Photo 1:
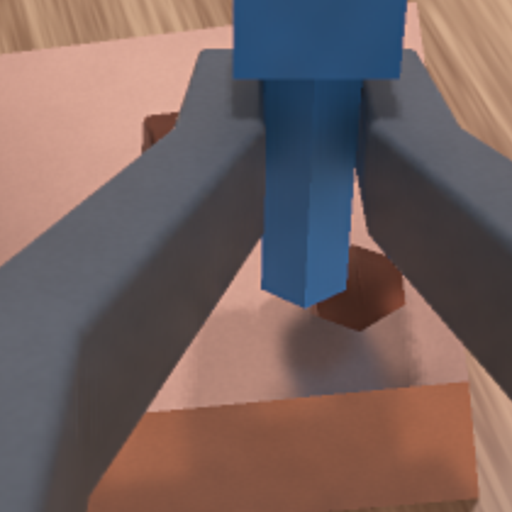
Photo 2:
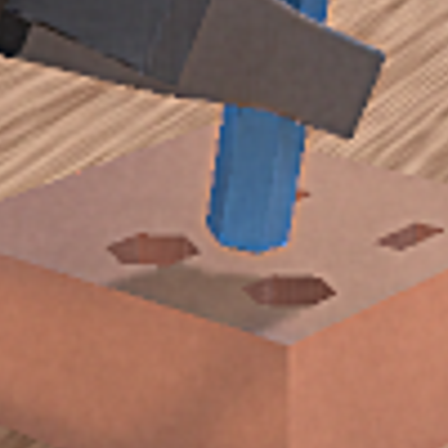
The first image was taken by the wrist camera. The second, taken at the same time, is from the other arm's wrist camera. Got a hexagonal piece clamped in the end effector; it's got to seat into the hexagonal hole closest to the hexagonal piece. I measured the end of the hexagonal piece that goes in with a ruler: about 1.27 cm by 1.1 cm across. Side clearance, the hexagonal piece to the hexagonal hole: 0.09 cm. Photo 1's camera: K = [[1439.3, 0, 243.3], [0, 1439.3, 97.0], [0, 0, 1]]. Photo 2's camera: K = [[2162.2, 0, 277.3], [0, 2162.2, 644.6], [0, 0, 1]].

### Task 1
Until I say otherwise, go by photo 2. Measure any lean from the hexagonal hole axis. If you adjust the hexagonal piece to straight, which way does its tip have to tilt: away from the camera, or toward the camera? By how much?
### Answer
Toward the camera, 4 degrees

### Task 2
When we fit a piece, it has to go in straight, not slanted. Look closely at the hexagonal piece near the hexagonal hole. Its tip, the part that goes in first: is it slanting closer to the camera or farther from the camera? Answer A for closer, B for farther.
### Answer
B

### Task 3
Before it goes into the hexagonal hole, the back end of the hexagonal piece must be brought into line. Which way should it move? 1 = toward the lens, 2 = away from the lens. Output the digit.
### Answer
2

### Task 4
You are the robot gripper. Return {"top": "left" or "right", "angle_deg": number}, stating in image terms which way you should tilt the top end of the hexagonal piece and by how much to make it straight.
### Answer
{"top": "left", "angle_deg": 9}

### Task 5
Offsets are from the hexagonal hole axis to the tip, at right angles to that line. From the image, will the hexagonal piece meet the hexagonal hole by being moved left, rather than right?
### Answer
No

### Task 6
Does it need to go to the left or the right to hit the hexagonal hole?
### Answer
right

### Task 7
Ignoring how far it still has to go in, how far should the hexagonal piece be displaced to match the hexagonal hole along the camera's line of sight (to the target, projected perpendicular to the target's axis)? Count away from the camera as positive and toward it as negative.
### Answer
-2.2 mm

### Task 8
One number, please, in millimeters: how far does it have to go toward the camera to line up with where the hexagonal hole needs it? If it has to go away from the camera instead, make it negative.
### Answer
+2.2 mm

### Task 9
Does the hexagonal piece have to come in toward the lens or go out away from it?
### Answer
in
